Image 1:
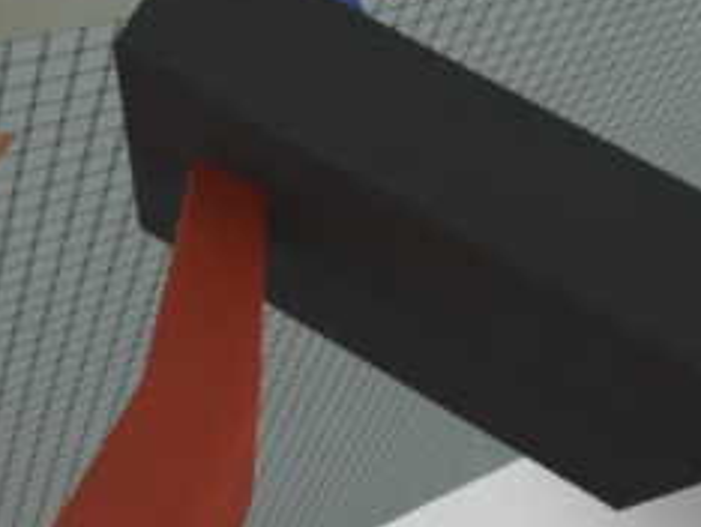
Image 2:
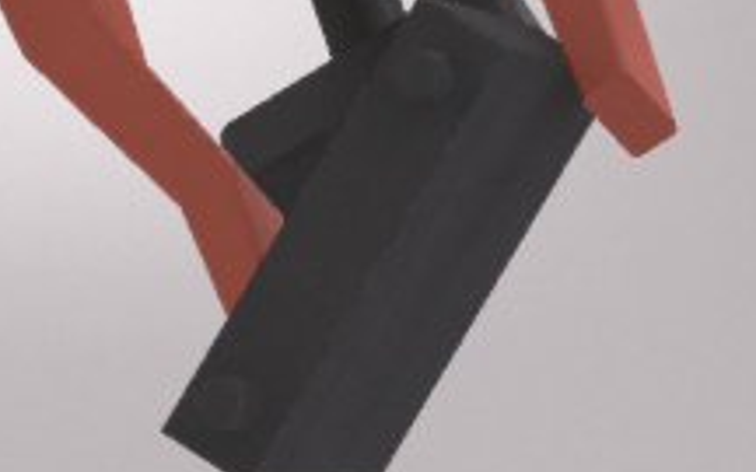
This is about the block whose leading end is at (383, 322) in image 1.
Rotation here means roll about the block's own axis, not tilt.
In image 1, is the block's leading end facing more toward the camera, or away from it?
away
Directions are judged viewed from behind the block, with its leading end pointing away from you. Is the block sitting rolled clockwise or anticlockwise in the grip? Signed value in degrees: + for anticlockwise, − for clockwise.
-27
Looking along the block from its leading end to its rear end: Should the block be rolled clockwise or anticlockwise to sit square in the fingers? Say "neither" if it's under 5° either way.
clockwise
